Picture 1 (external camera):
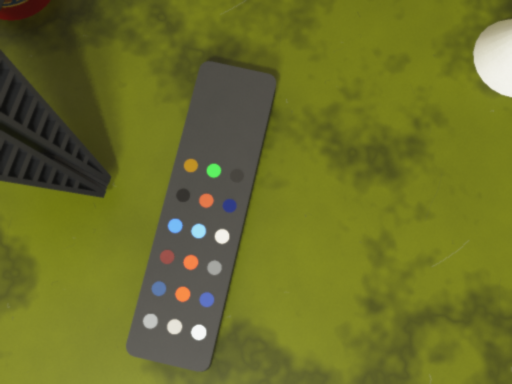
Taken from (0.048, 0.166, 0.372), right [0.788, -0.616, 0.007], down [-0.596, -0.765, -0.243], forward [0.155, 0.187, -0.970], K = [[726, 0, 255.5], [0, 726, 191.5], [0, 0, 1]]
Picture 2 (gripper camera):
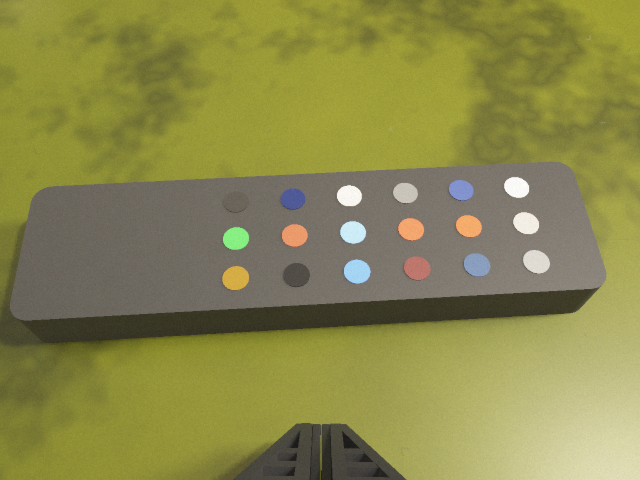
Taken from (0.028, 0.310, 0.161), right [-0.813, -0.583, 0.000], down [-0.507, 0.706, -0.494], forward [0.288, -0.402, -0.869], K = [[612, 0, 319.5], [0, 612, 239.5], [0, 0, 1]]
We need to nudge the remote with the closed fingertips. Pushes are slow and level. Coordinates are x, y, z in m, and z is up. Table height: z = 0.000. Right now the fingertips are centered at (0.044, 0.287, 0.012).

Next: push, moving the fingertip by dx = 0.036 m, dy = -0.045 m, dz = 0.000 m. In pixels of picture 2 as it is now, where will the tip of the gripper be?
(309, 237)

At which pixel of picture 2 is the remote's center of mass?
(309, 249)

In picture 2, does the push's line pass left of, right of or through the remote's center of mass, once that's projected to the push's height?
Through it

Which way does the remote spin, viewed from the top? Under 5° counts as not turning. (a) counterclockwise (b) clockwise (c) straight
c

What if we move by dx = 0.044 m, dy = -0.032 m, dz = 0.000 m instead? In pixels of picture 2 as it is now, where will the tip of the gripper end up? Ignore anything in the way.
(258, 257)
